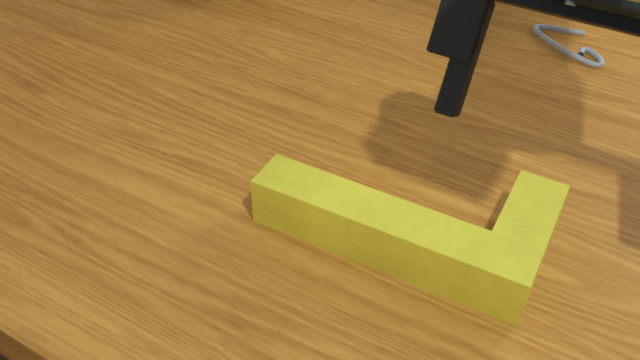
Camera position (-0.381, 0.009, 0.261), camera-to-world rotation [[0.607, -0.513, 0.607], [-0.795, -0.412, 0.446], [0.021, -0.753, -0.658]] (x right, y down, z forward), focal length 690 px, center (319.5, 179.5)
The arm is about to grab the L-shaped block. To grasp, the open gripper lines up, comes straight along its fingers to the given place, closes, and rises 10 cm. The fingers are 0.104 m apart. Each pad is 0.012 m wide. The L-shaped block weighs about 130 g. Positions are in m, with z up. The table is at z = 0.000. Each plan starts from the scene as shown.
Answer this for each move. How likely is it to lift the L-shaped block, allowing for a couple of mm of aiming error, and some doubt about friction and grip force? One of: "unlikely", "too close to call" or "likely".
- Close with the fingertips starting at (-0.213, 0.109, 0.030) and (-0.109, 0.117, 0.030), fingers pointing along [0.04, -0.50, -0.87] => too close to call
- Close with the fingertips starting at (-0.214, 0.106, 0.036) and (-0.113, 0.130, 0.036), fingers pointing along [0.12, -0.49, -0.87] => unlikely
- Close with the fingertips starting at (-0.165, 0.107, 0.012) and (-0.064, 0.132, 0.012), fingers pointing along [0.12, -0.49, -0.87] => unlikely
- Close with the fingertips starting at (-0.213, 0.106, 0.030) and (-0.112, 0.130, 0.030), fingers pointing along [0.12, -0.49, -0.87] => unlikely
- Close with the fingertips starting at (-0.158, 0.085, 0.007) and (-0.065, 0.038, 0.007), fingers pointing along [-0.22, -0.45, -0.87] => unlikely
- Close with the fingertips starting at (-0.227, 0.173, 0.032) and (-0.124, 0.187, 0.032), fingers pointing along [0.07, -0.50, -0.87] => unlikely
